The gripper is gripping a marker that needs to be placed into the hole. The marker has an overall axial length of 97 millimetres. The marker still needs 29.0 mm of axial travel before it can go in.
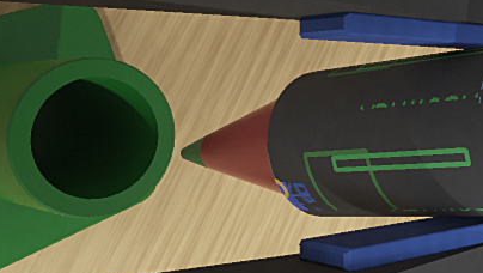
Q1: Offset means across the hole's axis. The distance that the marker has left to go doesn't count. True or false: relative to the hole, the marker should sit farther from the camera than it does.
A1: False
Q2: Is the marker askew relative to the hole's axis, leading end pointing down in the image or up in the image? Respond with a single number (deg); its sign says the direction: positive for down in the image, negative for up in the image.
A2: 6
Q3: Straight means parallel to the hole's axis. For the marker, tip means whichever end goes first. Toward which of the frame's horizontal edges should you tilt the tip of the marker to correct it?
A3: Toward the top edge
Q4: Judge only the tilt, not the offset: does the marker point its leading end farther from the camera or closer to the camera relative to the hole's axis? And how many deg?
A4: closer, 7°
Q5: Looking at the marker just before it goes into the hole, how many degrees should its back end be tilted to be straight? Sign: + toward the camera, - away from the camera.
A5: +7°
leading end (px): (185, 153)
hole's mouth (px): (98, 137)
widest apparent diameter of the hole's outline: 129 px
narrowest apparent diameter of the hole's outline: 121 px
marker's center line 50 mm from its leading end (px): (452, 133)
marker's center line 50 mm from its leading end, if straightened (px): (415, 176)
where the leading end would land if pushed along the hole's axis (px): (103, 145)
